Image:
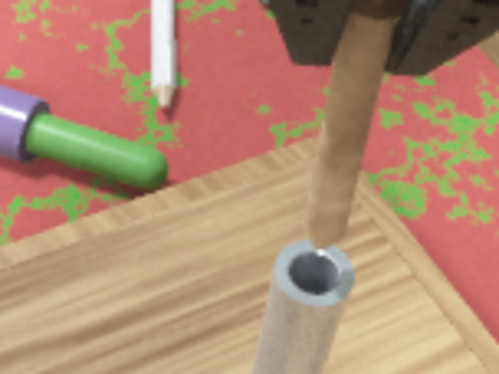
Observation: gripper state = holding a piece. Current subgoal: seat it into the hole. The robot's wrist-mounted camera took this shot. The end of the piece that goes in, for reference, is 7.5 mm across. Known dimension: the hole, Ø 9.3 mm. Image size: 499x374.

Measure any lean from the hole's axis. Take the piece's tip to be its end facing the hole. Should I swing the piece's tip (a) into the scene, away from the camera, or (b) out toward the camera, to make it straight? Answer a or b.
a
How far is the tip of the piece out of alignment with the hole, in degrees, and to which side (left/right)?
2.4 degrees, right
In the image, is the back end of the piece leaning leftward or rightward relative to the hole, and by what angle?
Leftward, 2.4°
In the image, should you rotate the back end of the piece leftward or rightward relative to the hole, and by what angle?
Rightward, 2.4°
